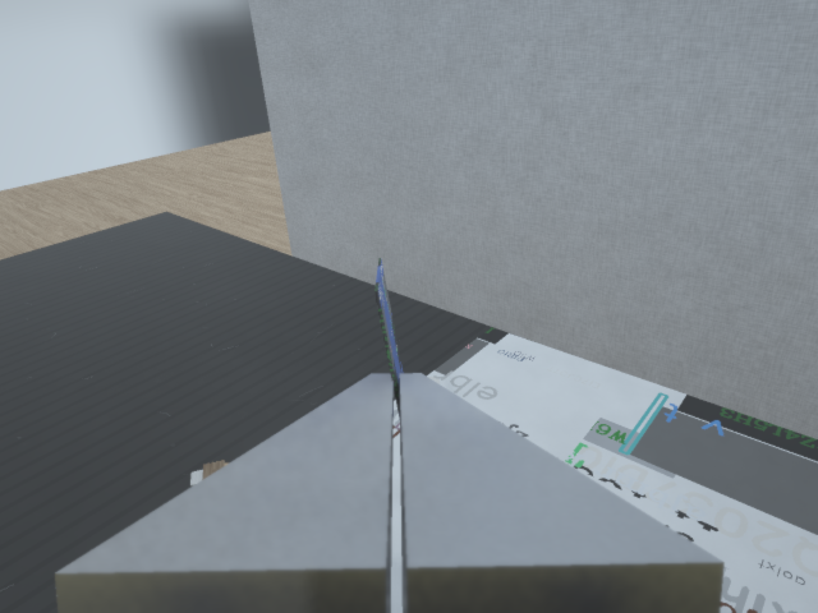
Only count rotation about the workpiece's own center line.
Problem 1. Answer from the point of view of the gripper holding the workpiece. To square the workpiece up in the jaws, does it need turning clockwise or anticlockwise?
Clockwise
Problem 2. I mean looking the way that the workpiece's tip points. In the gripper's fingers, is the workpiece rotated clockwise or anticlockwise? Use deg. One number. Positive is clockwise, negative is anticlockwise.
-11
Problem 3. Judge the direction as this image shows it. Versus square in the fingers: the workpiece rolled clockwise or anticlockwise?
Anticlockwise
